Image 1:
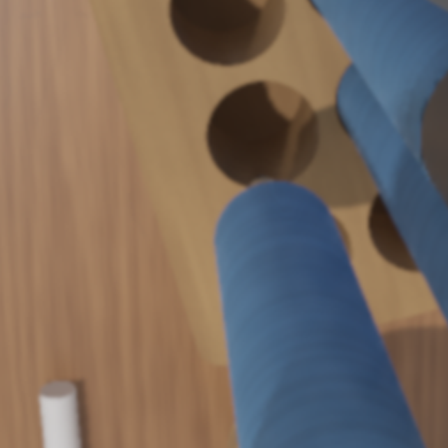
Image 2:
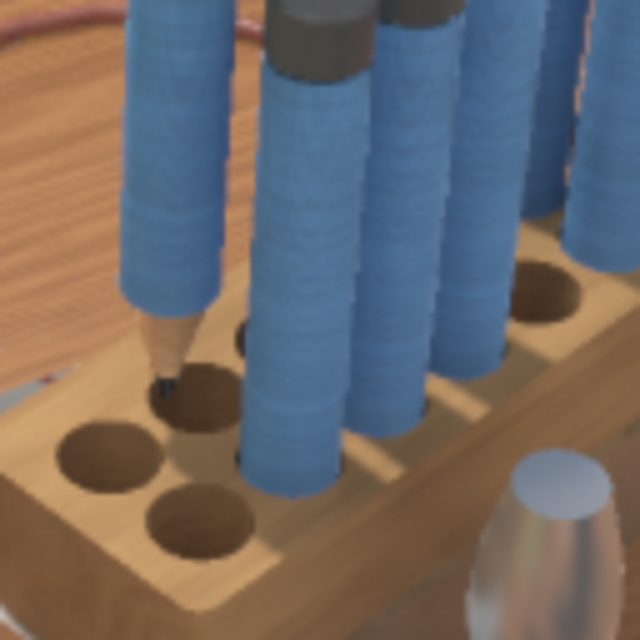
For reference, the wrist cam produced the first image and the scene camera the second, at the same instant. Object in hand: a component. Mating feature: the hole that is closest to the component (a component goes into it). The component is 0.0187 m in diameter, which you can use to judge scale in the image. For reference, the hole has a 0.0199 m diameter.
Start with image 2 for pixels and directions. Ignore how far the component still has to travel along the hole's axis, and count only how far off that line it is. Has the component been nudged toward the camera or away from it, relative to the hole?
Toward it
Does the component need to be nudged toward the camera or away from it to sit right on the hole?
Away from it
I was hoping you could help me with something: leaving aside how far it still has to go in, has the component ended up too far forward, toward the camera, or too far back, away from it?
forward
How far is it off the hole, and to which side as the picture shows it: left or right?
6 mm to the left
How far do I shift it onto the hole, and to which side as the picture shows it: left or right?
6 mm to the right
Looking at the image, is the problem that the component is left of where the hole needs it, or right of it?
It's left of it.
